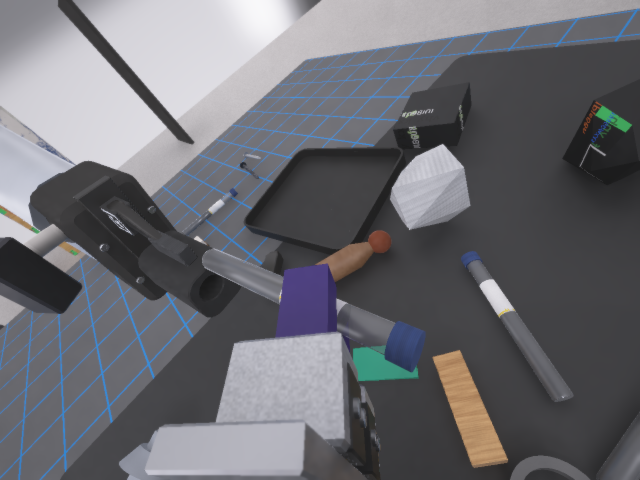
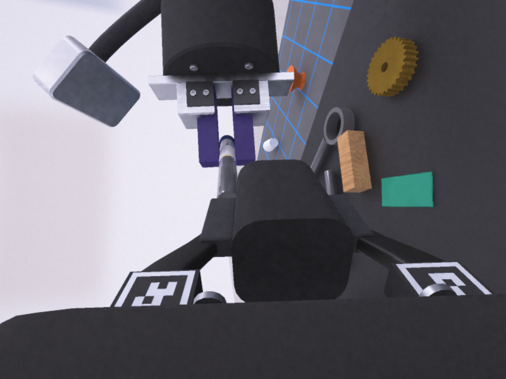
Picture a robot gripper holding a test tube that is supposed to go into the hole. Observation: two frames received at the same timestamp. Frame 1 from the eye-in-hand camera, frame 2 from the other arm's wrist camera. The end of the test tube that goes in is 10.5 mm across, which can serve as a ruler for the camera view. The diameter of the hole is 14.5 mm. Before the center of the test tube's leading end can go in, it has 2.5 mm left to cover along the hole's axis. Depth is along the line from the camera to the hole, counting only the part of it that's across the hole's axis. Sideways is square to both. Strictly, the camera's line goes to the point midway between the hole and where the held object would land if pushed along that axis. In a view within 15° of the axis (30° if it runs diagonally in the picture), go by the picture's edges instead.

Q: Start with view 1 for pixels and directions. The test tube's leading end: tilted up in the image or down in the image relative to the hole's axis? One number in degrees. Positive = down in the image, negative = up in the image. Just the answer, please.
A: 1
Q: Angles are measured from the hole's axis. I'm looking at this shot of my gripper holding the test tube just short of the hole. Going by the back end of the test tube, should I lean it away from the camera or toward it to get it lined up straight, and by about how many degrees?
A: Away from the camera, 4°
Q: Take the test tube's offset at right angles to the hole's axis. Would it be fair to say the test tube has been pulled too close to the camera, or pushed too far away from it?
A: pulled
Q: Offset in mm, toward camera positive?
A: 14.4 mm
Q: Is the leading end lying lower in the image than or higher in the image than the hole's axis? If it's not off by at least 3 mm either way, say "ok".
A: Higher
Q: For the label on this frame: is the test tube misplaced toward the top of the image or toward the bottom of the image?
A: Top
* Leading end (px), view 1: (210, 258)
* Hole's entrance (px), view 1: (212, 287)
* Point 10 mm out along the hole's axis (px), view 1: (225, 295)
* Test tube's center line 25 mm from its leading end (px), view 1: (245, 273)
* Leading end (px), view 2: (228, 200)
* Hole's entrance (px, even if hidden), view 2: (267, 186)
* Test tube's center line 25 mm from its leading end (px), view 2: (227, 179)
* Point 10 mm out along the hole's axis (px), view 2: (265, 177)
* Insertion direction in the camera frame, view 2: [0.02, 0.42, -0.91]
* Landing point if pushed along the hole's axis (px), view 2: (227, 203)
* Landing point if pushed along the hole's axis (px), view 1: (207, 256)
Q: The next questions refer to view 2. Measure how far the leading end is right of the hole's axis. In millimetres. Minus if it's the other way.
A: -17.0
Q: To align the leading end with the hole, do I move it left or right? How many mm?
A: 17.0 mm right
